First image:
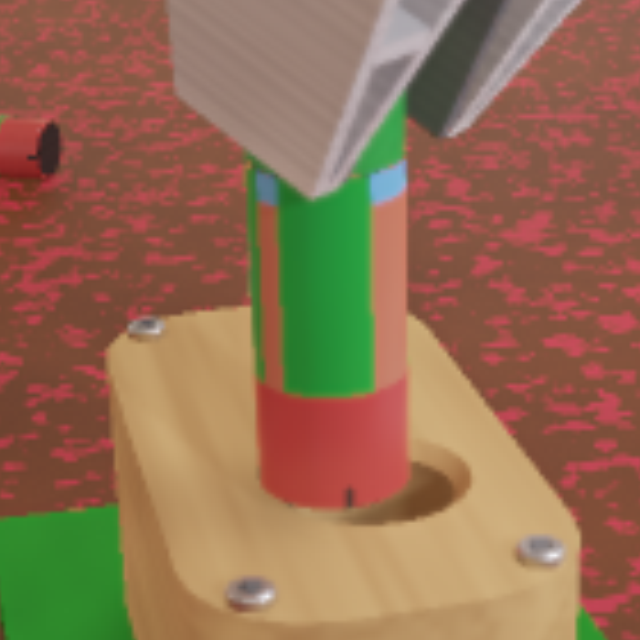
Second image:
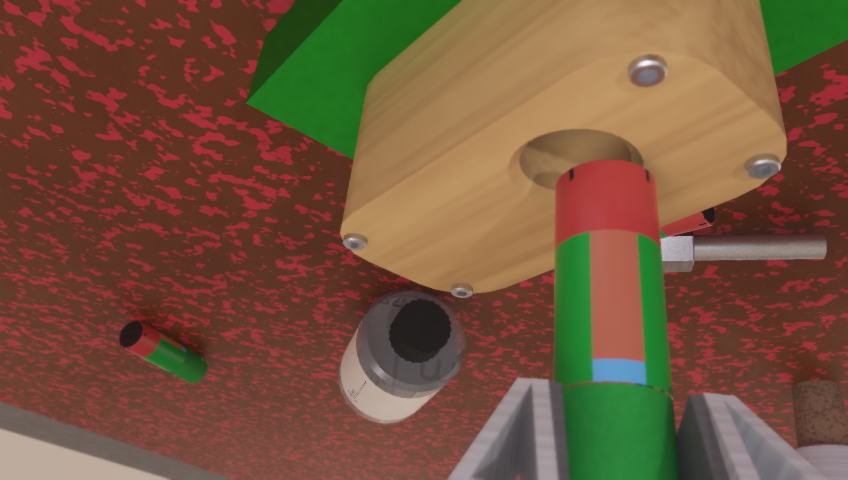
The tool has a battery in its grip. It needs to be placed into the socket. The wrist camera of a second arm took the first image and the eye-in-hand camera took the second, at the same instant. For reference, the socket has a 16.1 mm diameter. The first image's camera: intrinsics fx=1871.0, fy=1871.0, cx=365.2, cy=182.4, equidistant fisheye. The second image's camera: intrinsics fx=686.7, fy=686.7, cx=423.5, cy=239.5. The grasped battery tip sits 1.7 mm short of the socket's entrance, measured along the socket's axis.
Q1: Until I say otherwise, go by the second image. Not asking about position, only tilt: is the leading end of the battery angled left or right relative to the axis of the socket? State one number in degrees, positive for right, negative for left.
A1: 0

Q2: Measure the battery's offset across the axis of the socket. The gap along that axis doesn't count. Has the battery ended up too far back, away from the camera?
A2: Yes

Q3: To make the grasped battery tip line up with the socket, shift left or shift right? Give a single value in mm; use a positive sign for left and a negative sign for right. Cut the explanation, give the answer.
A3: 4.2

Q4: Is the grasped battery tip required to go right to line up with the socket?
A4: no
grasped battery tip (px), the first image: (334,477)
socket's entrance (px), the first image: (371,478)
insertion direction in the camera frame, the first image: [0.02, 0.95, 0.31]
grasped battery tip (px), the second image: (604,186)
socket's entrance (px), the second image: (574,170)
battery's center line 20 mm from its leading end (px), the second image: (609,312)
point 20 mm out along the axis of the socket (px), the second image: (575,294)
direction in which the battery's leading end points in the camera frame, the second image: [0.10, -0.87, 0.49]
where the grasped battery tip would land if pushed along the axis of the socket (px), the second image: (604,177)
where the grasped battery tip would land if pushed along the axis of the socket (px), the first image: (334,493)

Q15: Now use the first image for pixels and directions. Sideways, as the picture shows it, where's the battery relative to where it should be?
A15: Too far left

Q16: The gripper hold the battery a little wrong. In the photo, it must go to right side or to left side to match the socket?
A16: Right side
